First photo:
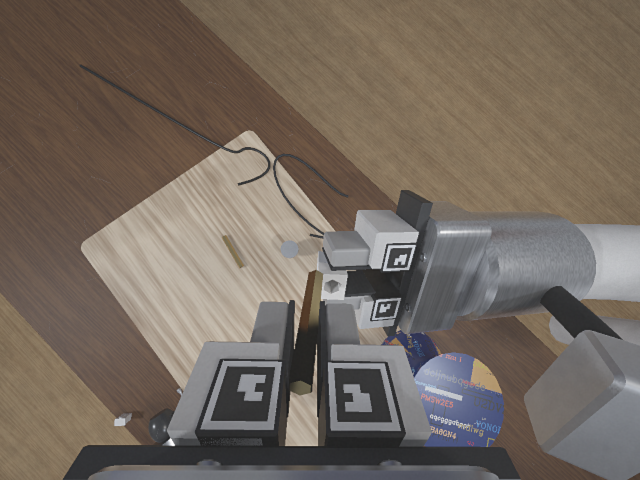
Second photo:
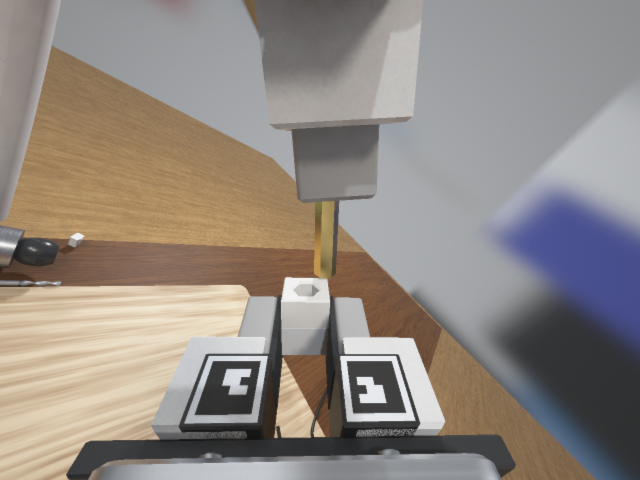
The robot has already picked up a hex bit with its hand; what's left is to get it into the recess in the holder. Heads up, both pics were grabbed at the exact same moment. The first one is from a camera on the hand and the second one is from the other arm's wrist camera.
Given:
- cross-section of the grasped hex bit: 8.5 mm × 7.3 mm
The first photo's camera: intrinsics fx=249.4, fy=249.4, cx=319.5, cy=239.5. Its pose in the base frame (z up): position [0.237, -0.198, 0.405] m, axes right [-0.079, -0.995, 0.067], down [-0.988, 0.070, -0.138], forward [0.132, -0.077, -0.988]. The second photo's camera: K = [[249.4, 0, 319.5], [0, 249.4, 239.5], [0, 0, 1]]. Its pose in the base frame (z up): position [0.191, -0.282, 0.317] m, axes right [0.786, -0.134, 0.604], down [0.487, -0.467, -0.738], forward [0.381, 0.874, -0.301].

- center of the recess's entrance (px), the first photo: (331, 287)
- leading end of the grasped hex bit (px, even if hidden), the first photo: (315, 275)
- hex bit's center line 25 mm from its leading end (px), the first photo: (310, 311)
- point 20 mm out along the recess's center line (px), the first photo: (334, 315)
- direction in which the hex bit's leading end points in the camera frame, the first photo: [0.07, -0.46, 0.89]
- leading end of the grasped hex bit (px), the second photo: (324, 274)
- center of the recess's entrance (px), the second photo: (305, 288)
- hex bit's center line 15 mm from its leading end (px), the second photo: (326, 237)
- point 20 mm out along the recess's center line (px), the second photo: (307, 236)
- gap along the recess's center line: 0 mm
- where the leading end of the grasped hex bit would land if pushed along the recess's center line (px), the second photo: (324, 275)
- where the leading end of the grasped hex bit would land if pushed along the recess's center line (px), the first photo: (315, 275)

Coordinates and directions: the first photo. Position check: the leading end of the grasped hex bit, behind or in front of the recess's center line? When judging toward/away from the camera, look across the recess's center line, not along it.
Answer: in front

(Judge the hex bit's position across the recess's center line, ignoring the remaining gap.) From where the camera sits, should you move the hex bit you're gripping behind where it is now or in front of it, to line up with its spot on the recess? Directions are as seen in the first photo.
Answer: Behind

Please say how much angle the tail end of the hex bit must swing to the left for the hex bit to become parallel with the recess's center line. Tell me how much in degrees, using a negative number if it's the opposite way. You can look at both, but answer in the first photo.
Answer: -5

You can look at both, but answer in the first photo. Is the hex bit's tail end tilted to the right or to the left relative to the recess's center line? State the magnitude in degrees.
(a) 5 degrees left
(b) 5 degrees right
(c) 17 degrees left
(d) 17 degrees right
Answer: a

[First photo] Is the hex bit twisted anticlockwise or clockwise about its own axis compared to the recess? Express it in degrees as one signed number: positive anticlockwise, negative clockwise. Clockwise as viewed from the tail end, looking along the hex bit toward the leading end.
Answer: 1
